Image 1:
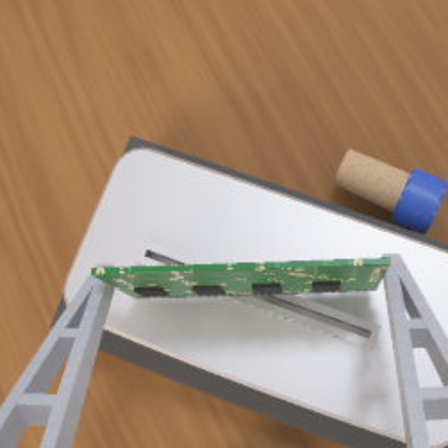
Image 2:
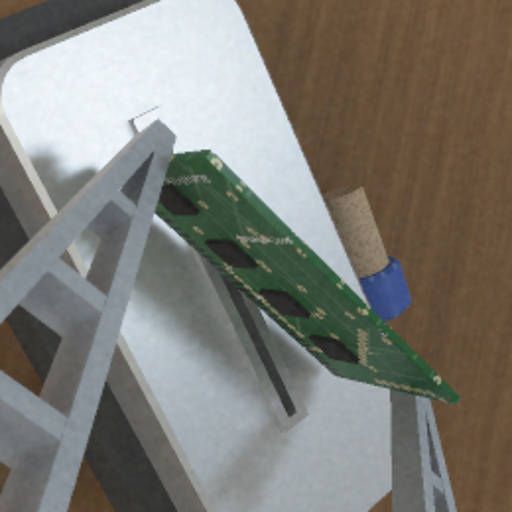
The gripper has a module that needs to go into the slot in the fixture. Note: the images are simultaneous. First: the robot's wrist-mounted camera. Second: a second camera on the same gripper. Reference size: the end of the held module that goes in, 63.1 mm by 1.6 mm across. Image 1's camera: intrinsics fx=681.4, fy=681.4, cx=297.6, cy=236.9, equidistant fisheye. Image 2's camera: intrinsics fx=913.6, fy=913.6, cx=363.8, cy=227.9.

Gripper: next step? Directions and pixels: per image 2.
Roll the module 22.1 degrees clockwise, as seen from its tail end. Then guide it straight in.
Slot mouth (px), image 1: (254, 293)
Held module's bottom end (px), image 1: (253, 292)
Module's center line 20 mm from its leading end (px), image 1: (245, 279)
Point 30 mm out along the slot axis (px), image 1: (242, 273)
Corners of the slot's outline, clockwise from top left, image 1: (149, 249), (369, 330), (366, 338), (146, 257)
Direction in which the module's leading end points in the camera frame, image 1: [0.03, 0.23, 0.97]
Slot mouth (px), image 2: (227, 277)
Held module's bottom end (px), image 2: (231, 277)
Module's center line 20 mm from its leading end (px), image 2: (289, 284)
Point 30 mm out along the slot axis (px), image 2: (316, 286)
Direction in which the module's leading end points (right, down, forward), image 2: [-0.61, -0.01, 0.79]
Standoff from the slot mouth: 2.0 mm
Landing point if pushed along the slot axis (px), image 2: (226, 277)
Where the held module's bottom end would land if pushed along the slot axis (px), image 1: (254, 293)
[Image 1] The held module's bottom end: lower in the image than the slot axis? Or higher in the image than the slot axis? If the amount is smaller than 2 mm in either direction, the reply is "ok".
ok
